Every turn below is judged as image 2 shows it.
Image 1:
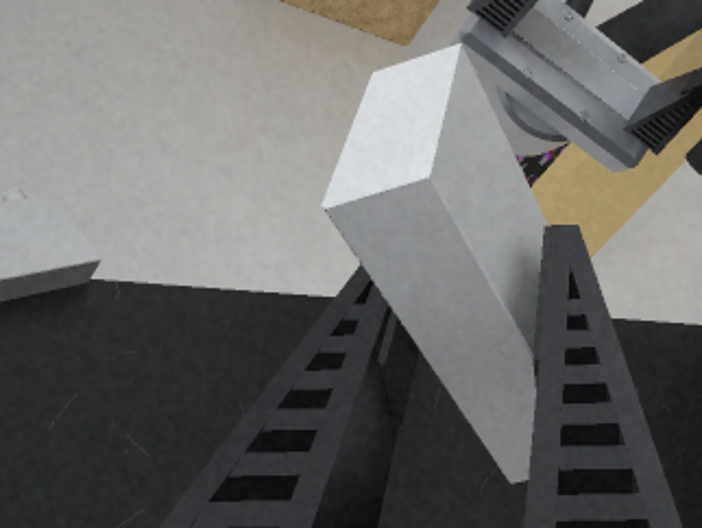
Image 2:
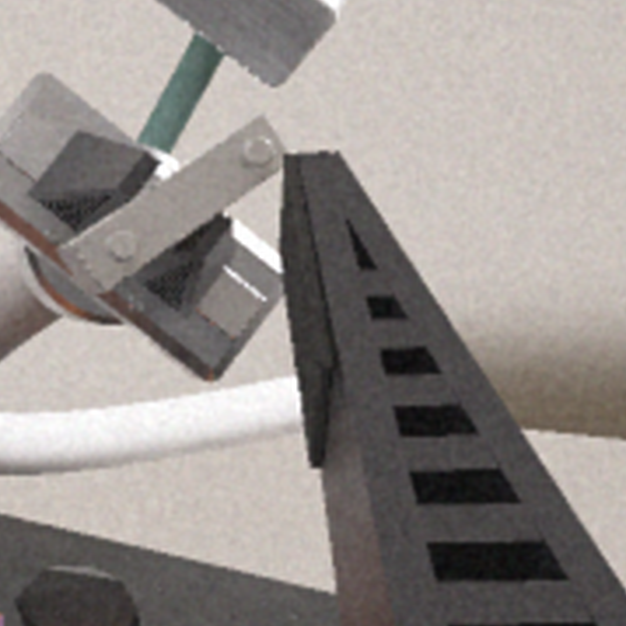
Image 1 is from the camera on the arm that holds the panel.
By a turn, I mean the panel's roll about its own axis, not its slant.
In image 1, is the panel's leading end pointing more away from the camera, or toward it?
Away

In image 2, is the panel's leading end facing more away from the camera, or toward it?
Toward

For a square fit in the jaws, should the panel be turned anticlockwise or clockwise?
Anticlockwise
